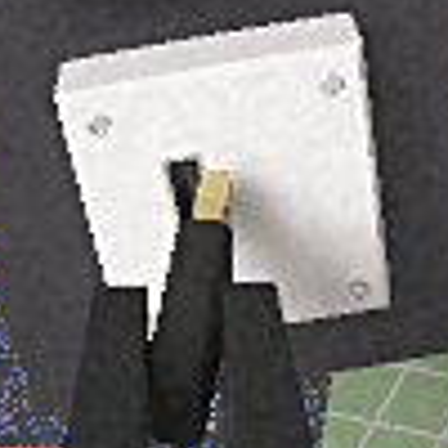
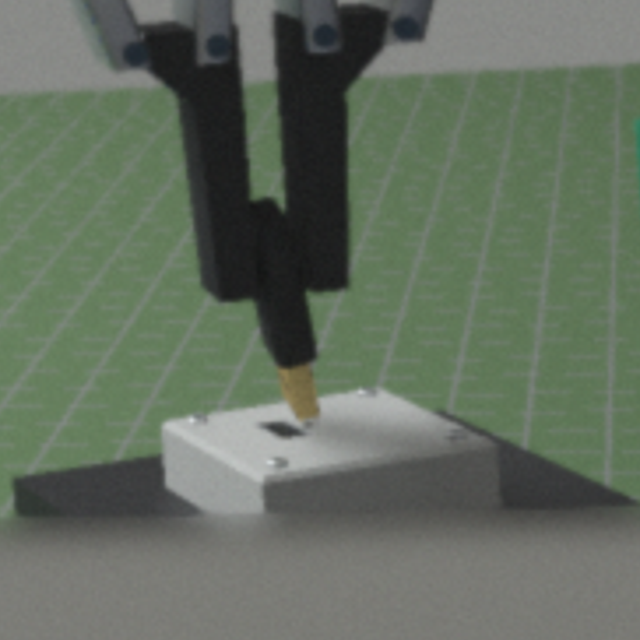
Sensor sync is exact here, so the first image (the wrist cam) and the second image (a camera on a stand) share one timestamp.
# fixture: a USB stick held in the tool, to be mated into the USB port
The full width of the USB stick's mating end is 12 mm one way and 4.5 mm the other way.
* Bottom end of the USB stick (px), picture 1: (217, 198)
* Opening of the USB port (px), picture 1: (188, 194)
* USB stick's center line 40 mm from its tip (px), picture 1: (175, 411)
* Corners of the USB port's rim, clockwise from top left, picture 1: (166, 163), (196, 157), (211, 224), (181, 229)
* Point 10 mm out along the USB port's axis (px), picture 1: (189, 228)
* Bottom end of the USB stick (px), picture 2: (301, 405)
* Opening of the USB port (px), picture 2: (282, 429)
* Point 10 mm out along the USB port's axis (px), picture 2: (279, 378)
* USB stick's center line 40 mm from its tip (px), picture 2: (263, 217)
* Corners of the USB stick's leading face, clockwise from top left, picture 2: (282, 395), (305, 389), (321, 416), (298, 422)
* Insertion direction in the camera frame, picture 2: [0.08, 0.99, 0.13]
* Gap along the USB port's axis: 3.8 mm
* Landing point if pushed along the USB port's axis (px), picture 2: (303, 425)
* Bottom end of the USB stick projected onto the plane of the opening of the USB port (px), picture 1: (216, 185)
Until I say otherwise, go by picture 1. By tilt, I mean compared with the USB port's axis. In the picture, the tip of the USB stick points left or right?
right
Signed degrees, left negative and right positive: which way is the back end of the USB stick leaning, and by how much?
-10°
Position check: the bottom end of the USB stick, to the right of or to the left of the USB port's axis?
Right
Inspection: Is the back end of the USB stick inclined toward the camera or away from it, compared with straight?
The back end is inclined 12° away from the camera.
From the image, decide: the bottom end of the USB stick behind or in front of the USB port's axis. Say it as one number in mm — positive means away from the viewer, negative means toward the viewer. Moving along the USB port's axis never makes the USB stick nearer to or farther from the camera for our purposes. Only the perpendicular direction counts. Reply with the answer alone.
-1.3
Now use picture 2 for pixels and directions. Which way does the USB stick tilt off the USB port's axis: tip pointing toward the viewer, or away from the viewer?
Away
